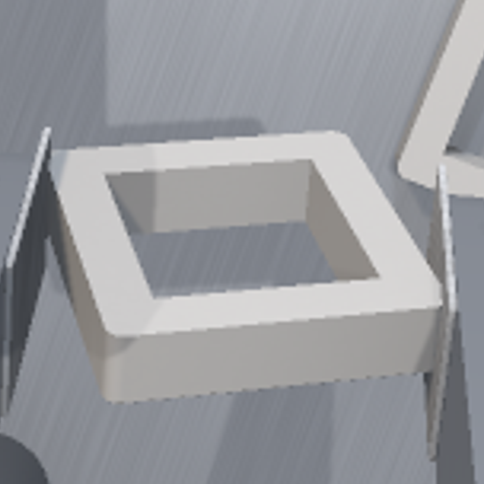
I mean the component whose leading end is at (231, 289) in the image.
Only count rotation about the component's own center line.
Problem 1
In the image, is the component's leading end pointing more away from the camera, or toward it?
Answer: away
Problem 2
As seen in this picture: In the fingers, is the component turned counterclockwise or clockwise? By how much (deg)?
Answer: counterclockwise, 18°
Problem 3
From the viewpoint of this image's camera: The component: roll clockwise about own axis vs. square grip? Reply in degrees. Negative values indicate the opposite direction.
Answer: -18
